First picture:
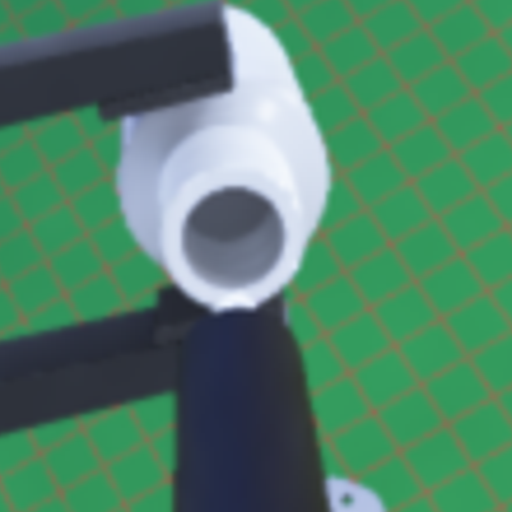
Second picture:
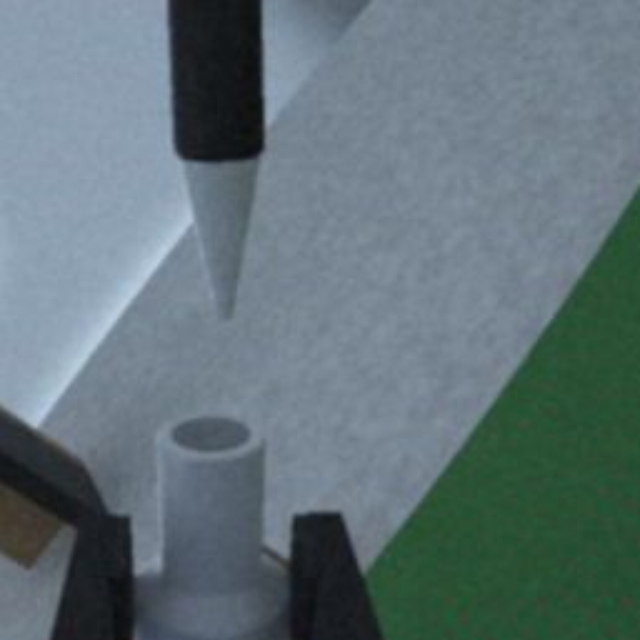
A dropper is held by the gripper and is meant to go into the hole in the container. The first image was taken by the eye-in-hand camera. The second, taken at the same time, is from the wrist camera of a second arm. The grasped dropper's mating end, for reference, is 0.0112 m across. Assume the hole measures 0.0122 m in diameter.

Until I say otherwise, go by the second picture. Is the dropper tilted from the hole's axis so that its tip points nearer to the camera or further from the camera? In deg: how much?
Further, 1°
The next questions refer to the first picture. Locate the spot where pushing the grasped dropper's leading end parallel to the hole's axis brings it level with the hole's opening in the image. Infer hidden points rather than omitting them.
(226, 257)
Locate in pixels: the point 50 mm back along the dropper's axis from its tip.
(246, 458)
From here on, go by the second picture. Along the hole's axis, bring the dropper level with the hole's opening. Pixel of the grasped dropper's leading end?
(224, 437)
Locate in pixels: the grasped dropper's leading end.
(224, 318)
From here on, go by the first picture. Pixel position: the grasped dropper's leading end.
(233, 302)
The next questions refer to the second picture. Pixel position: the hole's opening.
(210, 433)
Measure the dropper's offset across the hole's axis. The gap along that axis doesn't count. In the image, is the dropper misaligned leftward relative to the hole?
No
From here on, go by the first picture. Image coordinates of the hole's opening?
(233, 238)
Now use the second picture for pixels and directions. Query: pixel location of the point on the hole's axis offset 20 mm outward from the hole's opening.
(209, 307)
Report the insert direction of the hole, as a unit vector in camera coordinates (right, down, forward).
[0.01, 0.90, 0.43]
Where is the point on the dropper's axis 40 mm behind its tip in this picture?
(215, 31)
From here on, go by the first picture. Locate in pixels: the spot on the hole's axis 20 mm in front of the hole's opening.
(241, 285)
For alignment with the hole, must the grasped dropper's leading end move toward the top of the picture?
Yes
